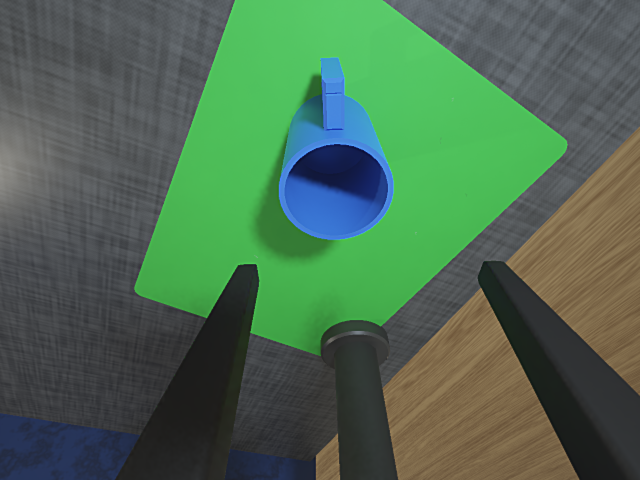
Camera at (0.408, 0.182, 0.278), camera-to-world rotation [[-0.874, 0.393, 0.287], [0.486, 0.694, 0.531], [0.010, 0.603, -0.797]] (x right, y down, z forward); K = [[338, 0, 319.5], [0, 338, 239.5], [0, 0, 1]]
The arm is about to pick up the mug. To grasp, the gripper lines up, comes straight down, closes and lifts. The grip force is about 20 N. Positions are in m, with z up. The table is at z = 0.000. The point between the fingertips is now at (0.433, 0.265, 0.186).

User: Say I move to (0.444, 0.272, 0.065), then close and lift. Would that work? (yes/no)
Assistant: yes
